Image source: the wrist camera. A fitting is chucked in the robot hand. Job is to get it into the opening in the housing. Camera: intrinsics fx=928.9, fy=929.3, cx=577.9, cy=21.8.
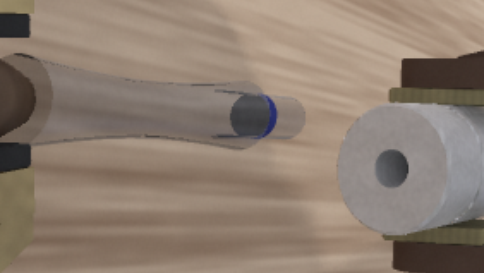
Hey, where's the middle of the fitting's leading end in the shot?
[287, 118]
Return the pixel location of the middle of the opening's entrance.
[391, 168]
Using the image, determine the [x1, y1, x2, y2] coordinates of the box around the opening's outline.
[374, 149, 408, 188]
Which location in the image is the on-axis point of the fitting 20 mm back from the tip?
[133, 108]
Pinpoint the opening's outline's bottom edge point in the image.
[391, 188]
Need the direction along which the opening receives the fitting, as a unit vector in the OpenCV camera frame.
[0.33, 0.10, 0.94]
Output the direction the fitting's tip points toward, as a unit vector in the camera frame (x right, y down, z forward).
[0.26, 0.13, 0.96]
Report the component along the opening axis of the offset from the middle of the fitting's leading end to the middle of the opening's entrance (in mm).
23
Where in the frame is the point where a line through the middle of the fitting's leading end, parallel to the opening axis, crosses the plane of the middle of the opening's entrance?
[411, 119]
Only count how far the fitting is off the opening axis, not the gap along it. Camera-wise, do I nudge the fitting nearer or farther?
farther
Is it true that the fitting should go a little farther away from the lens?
Yes
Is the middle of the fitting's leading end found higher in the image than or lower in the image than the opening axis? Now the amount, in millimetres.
6 mm higher
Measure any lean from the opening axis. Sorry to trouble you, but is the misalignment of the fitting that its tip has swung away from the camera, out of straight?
Yes
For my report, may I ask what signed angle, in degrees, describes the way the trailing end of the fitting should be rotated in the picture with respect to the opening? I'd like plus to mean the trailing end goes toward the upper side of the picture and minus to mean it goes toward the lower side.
-2°
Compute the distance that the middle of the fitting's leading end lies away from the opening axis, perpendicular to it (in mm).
6
